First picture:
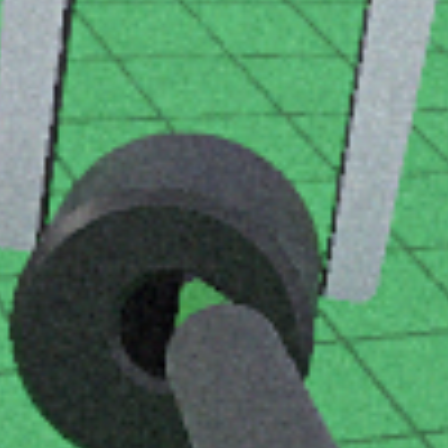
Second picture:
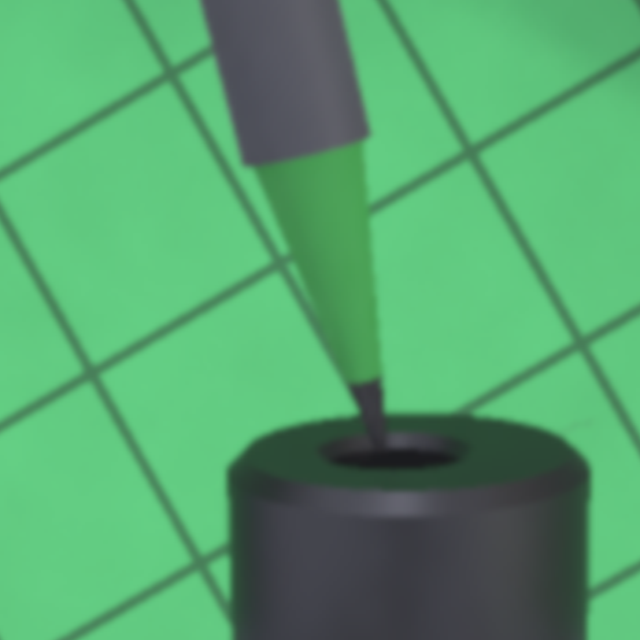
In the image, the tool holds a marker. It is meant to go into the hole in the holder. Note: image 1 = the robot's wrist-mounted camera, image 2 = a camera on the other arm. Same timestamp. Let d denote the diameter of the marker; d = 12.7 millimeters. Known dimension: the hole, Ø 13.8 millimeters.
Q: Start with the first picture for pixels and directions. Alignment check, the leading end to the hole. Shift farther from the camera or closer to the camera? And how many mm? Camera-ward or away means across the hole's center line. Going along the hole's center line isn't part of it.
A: 8 mm farther
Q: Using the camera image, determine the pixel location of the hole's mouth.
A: x=172, y=332
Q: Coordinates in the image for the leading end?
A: x=187, y=277
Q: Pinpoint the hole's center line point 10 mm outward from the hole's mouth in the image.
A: x=164, y=359
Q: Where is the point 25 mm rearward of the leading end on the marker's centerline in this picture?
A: x=217, y=343
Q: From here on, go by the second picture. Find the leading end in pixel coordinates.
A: x=381, y=449
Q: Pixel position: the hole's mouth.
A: x=394, y=450
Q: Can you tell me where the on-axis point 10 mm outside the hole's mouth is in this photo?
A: x=393, y=356
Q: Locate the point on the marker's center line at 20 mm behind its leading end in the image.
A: x=333, y=254
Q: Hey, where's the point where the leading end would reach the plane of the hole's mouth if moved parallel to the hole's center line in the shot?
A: x=382, y=470
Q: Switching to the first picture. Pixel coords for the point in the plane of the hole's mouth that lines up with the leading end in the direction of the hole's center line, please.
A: x=189, y=272
